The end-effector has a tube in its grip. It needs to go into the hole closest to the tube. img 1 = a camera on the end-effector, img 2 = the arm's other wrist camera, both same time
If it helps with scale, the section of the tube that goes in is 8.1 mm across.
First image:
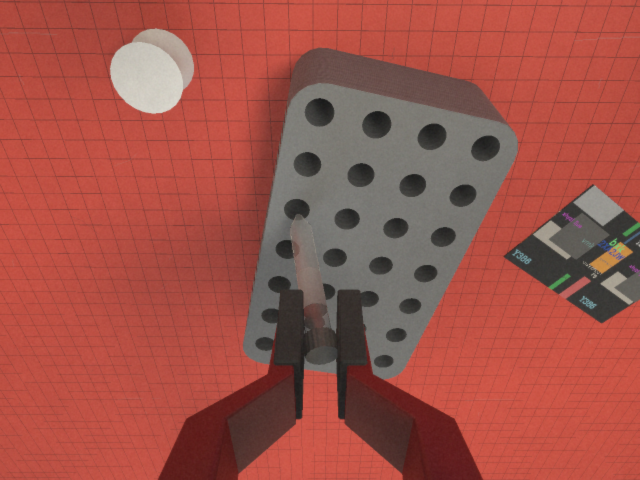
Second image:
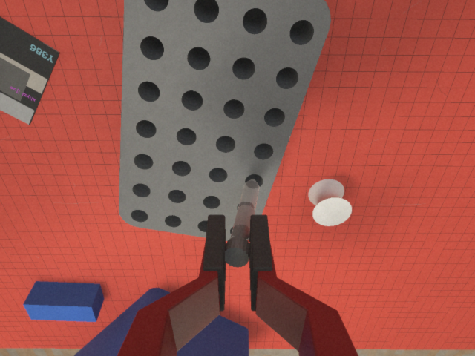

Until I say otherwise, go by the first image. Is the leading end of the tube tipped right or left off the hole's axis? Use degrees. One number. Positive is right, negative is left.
-9
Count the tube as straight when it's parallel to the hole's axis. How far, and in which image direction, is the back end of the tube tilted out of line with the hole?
9° to the right
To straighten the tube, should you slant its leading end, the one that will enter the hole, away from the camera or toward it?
away
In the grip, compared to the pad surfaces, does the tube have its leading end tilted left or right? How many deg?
Left, 8°
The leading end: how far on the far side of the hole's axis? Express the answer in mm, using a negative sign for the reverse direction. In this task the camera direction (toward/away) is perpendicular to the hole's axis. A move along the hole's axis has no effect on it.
1.8
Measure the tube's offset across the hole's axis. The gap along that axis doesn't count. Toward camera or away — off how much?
1.8 mm away from the camera.
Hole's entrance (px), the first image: (296, 209)
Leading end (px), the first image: (298, 215)
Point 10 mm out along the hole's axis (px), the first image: (295, 225)
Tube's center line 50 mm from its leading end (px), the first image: (317, 324)
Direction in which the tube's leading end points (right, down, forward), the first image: [-0.15, -0.70, 0.70]
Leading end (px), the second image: (253, 180)
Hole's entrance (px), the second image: (254, 181)
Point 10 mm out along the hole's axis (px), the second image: (254, 193)
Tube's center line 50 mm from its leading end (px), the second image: (240, 239)
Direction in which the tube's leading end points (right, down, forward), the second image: [0.15, -0.48, 0.86]
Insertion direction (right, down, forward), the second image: [0.00, -0.60, 0.80]
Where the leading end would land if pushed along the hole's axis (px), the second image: (253, 178)
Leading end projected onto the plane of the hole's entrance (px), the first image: (298, 213)
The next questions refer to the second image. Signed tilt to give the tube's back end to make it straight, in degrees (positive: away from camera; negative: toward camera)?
+9°
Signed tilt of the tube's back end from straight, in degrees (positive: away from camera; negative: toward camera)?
-9°
